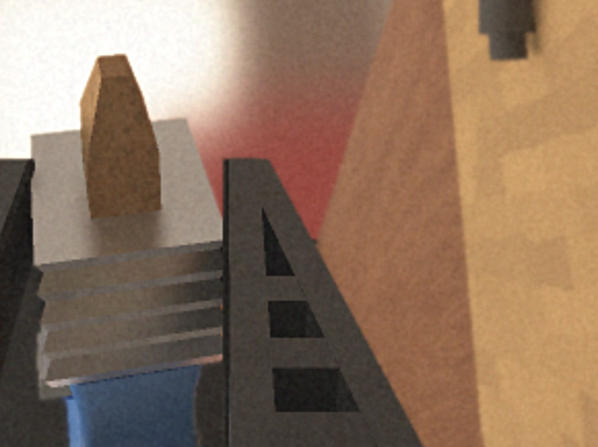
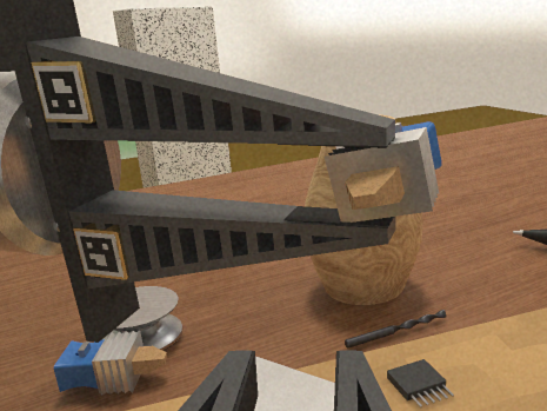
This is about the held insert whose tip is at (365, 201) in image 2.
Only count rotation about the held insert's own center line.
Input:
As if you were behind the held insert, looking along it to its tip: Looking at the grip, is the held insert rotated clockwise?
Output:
Yes

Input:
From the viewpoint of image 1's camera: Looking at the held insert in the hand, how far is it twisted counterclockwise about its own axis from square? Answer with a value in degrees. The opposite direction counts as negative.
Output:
12

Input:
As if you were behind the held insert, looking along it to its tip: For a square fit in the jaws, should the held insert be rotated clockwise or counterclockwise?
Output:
Counterclockwise

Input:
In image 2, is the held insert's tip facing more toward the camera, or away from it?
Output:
Toward
